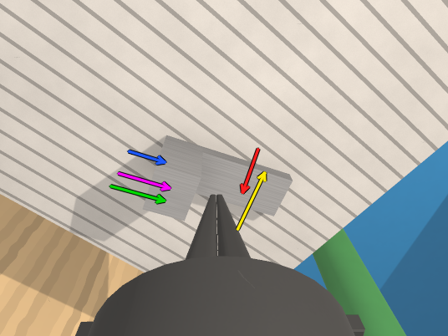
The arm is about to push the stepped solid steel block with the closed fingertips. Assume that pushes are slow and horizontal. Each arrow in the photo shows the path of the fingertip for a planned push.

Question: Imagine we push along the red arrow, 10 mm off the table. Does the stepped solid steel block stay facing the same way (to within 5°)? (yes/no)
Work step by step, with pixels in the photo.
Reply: The push goes from (258, 149) to (242, 192).
In the photo, it goes mostly down.
The center of mass is at (199, 178). Projected to the push's height, it's at (199, 172).
The push's line passes right of the center of mass.
Pushing down, right of the center of mass, turns it clockwise.
Answer: no
